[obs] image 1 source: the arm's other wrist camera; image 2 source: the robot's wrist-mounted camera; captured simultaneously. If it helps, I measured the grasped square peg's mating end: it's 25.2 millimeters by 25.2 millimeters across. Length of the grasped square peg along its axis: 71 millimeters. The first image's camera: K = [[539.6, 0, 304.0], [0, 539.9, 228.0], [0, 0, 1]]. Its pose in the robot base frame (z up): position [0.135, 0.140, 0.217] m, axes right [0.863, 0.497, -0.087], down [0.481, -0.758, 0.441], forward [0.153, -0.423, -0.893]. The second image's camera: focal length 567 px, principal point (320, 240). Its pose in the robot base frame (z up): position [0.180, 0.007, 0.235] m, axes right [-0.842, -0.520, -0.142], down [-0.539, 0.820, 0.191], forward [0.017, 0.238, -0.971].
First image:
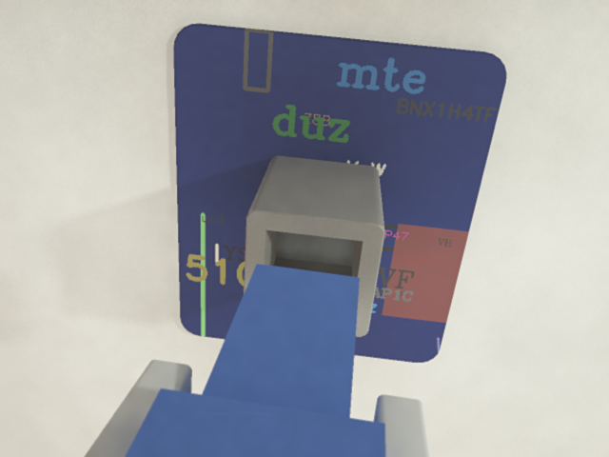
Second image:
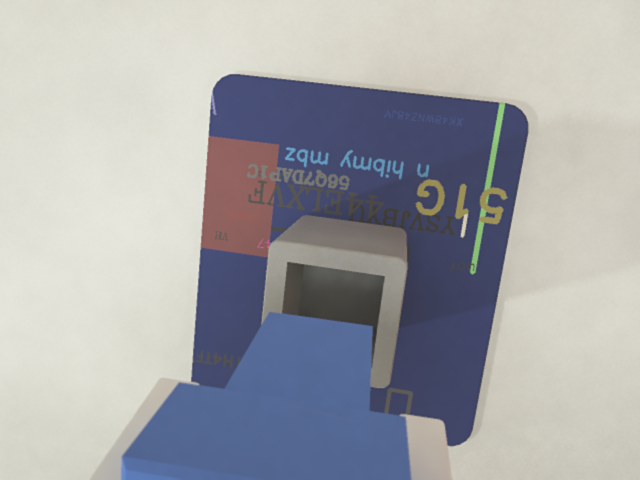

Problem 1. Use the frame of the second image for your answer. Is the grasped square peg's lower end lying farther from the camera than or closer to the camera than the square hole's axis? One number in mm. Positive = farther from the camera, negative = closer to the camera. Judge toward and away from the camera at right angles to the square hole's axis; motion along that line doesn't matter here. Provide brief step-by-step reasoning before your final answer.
The second image: tip at (315, 367), square hole at (329, 315)
The first image: tip at (303, 313), square hole at (310, 277)
Let g be the gap along the axis, d the offset away from the second image's camera, and s the offset to the right in the second image
s ≈ 1.1 mm
In the second image it looks 13.0 mm out along the axis: 0.34 g + 0.94 d - 0.01 s = 13.0
In the first image it looks 9.3 mm out along the axis: 0.53 g - 0.84 d - 0.16 s = 9.3
Solving: g = 25.3 mm, d = 4.7 mm
Answer: 4.7
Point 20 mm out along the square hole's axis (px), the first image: (304, 316)
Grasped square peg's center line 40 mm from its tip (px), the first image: (276, 436)
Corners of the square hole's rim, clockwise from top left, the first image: (265, 230), (363, 241), (351, 321), (261, 310)
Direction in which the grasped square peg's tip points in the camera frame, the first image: [0.13, -0.43, 0.89]
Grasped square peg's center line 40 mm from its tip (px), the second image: (289, 461)
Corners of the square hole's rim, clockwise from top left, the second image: (287, 261), (385, 276), (371, 368), (277, 353)
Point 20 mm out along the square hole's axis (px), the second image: (320, 340)
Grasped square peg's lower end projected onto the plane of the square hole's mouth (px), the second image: (328, 331)
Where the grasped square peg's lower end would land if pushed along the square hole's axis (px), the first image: (311, 263)

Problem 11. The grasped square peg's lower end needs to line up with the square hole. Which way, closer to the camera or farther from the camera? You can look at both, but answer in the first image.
Farther
